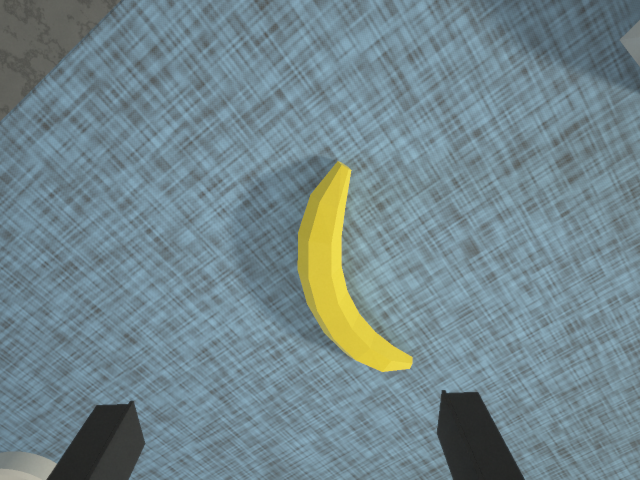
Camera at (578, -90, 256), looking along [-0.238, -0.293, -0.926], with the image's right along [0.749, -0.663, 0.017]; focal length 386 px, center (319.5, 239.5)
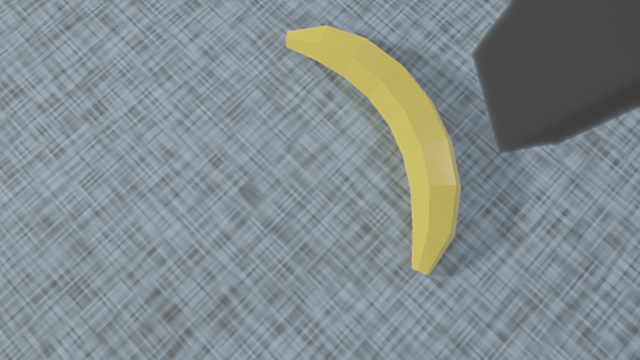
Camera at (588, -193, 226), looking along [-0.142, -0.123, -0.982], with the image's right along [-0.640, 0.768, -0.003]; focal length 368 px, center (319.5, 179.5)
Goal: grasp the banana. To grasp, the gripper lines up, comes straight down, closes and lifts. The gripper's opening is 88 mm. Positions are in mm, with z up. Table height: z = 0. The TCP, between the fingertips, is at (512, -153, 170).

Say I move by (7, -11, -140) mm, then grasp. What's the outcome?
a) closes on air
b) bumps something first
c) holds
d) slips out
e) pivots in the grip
a

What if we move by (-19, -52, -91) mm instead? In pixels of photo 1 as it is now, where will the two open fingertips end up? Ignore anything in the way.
(258, 358) and (414, 353)

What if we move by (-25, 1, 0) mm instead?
(86, 461) and (370, 451)
